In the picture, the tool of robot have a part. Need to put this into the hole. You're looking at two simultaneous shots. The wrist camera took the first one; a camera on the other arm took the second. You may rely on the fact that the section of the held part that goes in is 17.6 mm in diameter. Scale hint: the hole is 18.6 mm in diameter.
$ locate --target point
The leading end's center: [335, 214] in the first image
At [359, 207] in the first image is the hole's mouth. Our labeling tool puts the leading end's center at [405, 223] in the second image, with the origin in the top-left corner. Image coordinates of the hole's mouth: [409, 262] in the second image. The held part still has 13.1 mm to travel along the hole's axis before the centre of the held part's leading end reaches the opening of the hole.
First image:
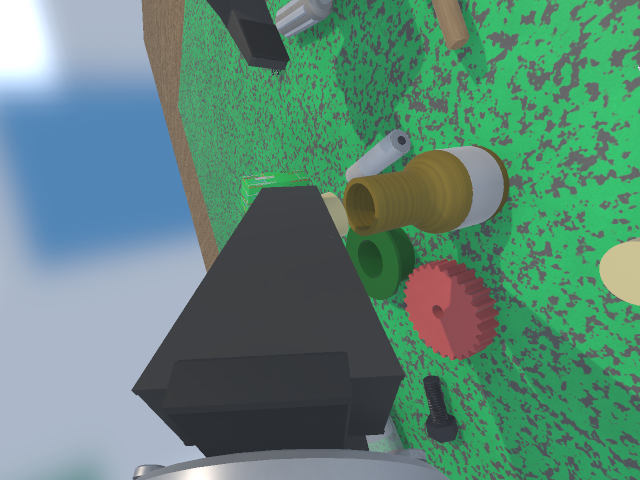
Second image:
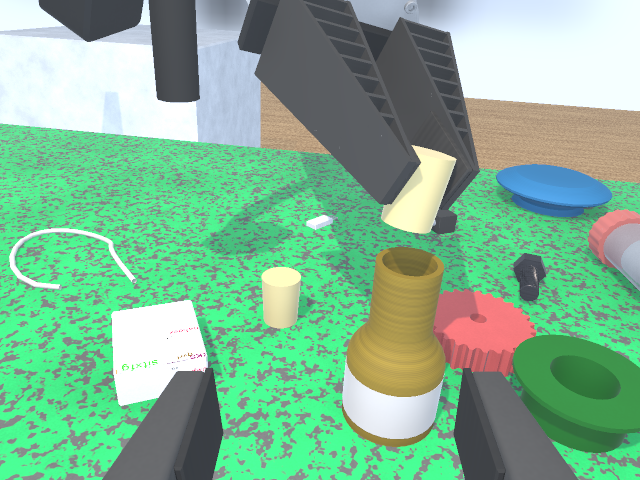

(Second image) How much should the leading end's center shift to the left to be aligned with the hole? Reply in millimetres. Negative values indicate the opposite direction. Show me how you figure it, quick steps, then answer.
Leading end at [405, 223], hole at [409, 262]
Gap along the axis ≈ 13.1 mm
Pushed straight in, it lands at [400, 258]
Its miss has a component of 9.4 px to the left
Scale that way ≈ 3.01 px/mm
Offset = 9.4 / 3.01 = 3.1 mm
=> -3.1
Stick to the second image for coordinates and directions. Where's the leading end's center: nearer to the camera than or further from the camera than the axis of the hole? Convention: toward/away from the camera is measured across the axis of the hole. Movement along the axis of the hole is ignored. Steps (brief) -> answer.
The second image: leading end at [405, 223], hole at [409, 262]
The first image: leading end at [335, 214], hole at [359, 207]
Let g be the gap along the axis, d the offset away from the second image's camera, and s the offset to the right in the second image
s ≈ -3.1 mm
In the second image it looks 12.3 mm out along the axis: 0.89 g + 0.46 d = 12.3
In the first image it looks 0.8 mm across the axis (down is positive): 0.98 d + 0.22 s = 0.8
Solving: g = 13.0 mm, d = 1.5 mm
=> Further
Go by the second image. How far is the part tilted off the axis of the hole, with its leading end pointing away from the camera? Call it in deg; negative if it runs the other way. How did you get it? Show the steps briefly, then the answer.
If it were straight, the part would be seen about 67° from end-on
It's seen about 75° from end-on
Its rear end leans 75 - 67 = 8° further from the camera, so its leading end points nearer to the camera
=> -8
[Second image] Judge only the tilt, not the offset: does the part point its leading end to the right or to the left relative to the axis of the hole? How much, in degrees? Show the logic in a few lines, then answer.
Leading end at [405, 223]
20 mm back along its center line: [423, 164]
If it were straight, that would be at [413, 164]
The difference has a component of 9.1 px to the right
At about 3.25 px/mm, that's 9.1 / 3.25 = 2.8 mm
Its rear end leans asin(2.8 / 20) = 8° that way, so its leading end points to the left
=> Left, 8 deg
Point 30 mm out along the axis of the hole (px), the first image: [289, 221]
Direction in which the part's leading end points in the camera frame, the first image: [0.86, -0.37, 0.35]
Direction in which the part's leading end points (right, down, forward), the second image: [-0.22, 0.92, 0.33]
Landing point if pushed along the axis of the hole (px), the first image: [365, 208]
